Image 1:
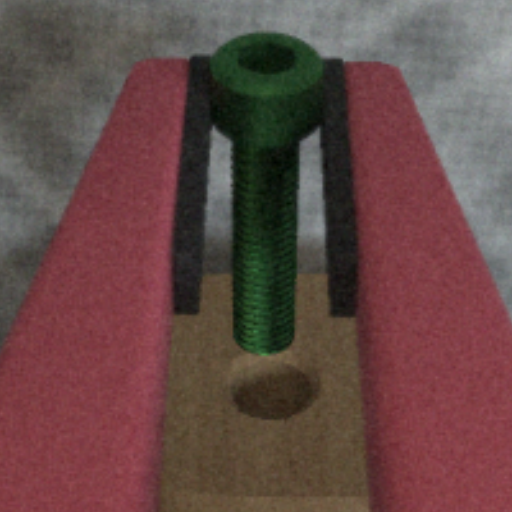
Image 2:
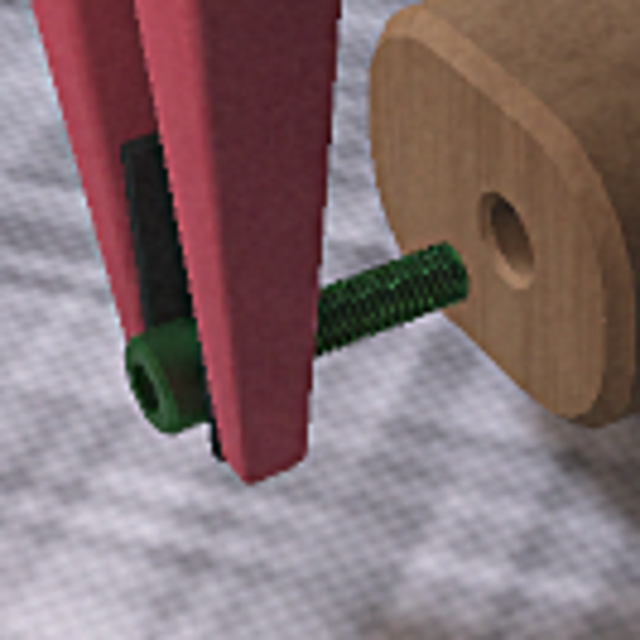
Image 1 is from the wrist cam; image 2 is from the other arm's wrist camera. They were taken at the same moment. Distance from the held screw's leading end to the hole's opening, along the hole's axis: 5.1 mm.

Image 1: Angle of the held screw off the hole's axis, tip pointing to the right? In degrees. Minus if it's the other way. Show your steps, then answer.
Tip at (263, 335)
20 mm back along its center line: (265, 132)
If it were straight, that would be at (265, 132)
The difference has a component of 0.3 px to the right
At about 14.34 px/mm, that's 0.3 / 14.34 = 0.0 mm
Its rear end leans asin(0.0 / 20) = 0° that way
So: 0
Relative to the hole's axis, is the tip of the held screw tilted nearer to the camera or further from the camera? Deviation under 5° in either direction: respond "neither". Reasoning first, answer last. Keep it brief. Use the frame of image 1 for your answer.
If it were straight, the held screw would be seen about 45° from end-on
It's seen about 45° from end-on
Its rear end leans 45 - 45 = 0°
So: neither
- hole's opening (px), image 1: (270, 383)
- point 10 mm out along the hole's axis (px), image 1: (271, 295)
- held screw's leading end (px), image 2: (453, 270)
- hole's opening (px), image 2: (505, 240)
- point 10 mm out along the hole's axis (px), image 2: (395, 282)
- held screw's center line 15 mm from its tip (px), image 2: (282, 336)
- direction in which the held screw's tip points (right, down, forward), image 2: [0.80, -0.38, 0.46]
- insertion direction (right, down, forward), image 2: [0.80, -0.38, 0.46]
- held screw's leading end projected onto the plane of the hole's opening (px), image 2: (509, 249)
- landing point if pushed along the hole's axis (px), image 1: (263, 379)
